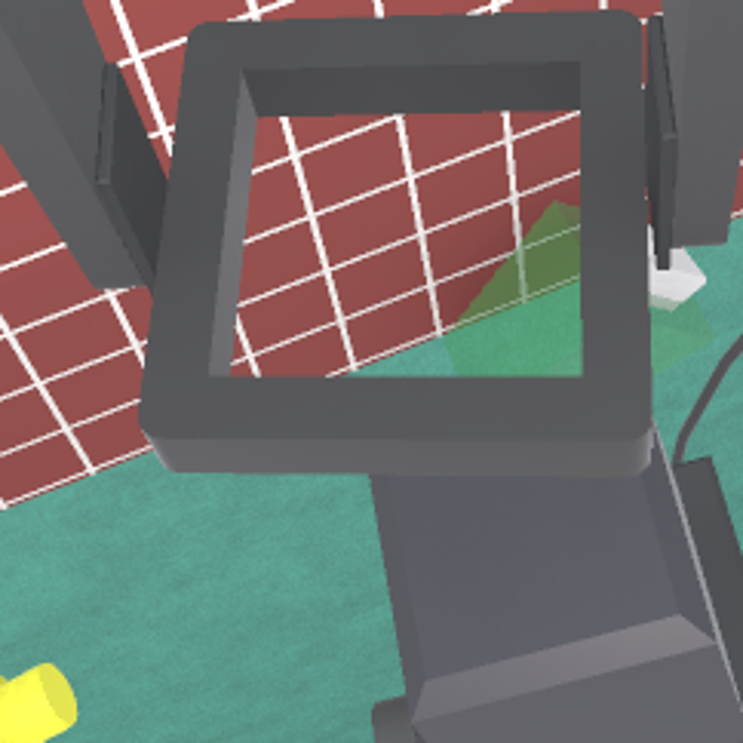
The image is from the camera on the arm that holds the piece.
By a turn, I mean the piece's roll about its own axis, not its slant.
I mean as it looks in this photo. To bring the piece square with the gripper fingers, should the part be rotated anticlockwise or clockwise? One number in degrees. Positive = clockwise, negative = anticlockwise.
-4
